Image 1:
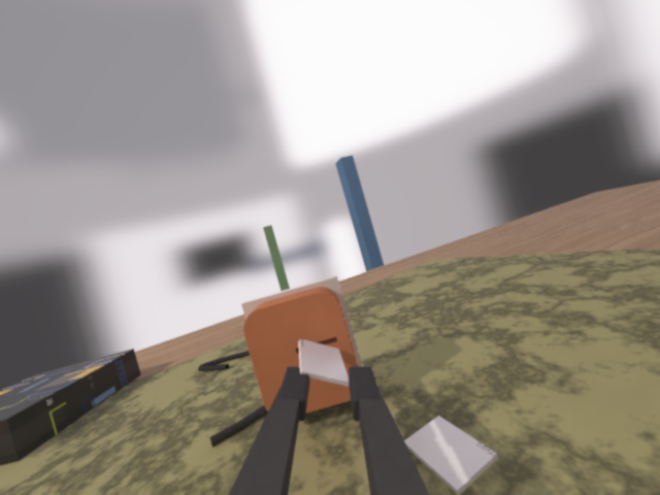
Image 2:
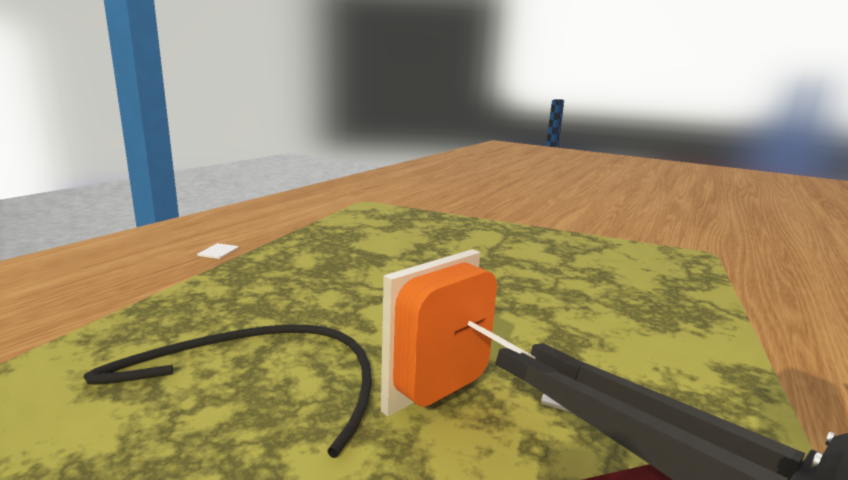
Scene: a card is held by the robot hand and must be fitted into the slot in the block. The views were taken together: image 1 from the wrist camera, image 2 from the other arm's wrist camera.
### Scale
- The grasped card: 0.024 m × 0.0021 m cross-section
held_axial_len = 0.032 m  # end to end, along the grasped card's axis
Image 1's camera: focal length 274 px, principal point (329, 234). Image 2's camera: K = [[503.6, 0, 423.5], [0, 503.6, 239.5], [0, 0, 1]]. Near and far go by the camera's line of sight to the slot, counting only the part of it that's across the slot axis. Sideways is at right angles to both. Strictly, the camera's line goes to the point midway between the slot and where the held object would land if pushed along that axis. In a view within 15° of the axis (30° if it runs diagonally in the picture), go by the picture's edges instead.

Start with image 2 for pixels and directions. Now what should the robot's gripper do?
Tilt the card's tail end 2 degrees toward the top of the picture and 9 degrees to the near side, pivoting on its leading end. Turn it 34 degrees counterclockwise, as seen from its tail end. Move the card 1.7 mm toward the bottom of the picture and 0.9 mm to the near side. Then push it straight in.
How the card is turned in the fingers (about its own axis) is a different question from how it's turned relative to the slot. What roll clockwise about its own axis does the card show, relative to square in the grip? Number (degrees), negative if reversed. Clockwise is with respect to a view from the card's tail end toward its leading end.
19
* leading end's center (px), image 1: (318, 345)
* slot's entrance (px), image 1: (316, 345)
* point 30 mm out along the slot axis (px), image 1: (313, 370)
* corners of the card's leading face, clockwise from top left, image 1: (299, 338), (338, 348), (337, 351), (298, 341)
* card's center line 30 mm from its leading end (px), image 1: (324, 376)
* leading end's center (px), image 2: (477, 326)
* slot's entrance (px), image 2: (470, 327)
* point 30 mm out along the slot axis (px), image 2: (515, 350)
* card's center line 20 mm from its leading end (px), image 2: (508, 344)
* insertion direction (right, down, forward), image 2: [-0.68, -0.27, 0.69]
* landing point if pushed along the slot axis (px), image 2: (472, 324)
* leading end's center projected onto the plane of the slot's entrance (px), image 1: (319, 343)
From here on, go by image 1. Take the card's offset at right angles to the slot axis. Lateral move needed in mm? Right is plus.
-1.3 mm
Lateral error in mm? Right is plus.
1.3 mm
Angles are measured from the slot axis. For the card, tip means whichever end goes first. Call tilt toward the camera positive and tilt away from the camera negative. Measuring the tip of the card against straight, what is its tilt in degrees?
+4°
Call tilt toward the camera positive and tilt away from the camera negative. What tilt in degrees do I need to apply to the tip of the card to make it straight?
-4°
